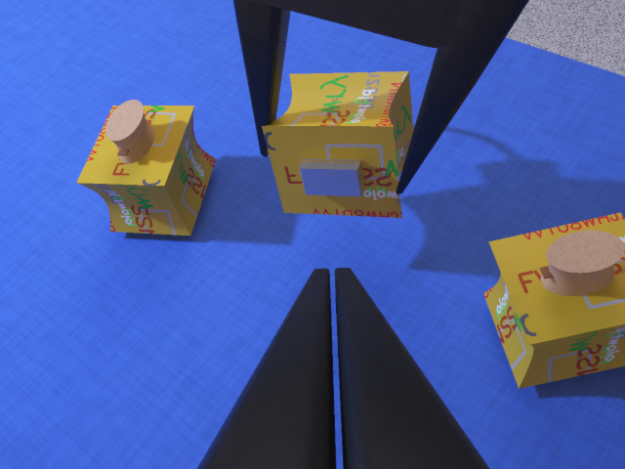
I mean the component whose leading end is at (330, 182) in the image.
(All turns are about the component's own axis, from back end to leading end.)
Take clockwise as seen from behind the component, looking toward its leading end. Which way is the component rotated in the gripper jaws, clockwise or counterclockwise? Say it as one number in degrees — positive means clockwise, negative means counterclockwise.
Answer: 17
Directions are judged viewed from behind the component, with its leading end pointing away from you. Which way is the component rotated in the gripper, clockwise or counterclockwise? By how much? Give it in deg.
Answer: clockwise, 17°
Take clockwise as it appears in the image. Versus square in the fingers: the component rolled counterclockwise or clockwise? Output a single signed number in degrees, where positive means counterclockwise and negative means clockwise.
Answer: 17
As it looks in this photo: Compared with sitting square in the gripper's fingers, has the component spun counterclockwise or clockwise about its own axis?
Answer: counterclockwise
